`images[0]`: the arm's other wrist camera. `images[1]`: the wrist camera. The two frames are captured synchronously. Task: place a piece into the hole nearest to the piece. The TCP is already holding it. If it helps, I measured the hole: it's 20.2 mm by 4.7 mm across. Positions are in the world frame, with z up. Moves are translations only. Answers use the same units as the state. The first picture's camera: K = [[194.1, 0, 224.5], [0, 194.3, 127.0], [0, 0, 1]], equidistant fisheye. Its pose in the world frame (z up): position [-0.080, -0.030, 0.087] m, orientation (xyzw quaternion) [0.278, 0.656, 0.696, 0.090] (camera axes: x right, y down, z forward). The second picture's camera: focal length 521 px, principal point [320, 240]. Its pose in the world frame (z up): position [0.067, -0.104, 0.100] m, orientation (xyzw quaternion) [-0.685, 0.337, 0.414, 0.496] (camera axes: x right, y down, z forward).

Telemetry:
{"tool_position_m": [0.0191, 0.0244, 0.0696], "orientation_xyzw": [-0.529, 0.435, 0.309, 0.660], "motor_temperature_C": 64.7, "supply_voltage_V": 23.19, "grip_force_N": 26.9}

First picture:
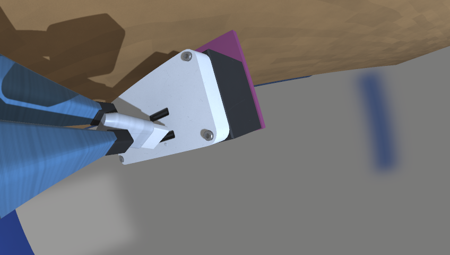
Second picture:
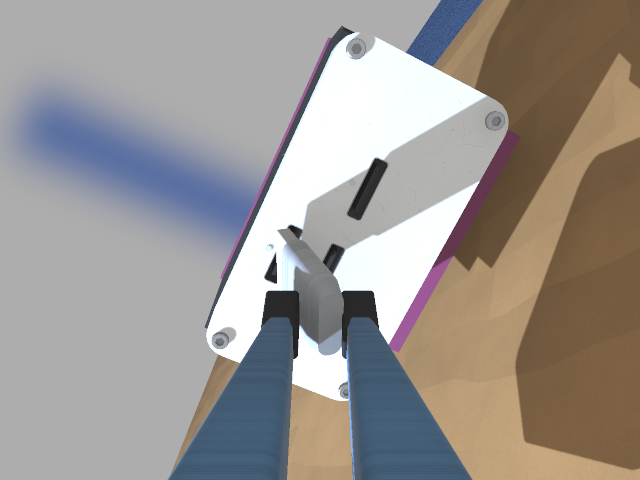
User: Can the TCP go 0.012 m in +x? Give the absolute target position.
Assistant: [0.0311, 0.0244, 0.0696]
